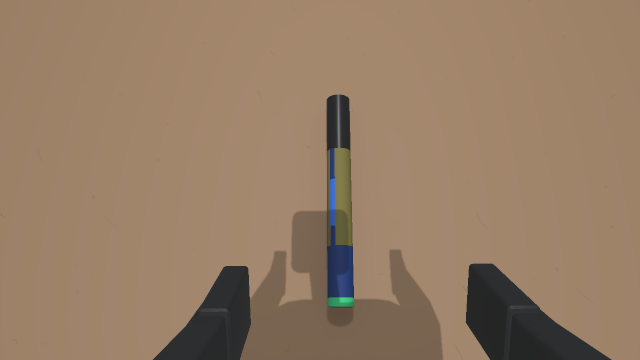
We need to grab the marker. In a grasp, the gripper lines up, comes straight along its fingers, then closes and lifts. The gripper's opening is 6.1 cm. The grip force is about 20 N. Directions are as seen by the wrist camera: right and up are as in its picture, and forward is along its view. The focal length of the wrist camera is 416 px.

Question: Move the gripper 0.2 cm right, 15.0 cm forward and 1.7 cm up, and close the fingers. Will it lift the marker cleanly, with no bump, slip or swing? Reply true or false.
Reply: true

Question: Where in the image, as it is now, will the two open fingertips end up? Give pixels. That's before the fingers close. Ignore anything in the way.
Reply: (291, 204) and (386, 203)

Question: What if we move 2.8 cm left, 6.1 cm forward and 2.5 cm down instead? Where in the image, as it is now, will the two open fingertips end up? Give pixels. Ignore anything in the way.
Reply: (208, 314) and (351, 312)

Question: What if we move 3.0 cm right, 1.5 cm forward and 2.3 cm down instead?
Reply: (353, 356) and (545, 354)

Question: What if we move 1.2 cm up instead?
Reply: (250, 255) and (466, 252)

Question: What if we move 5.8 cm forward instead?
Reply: (273, 257) and (418, 256)
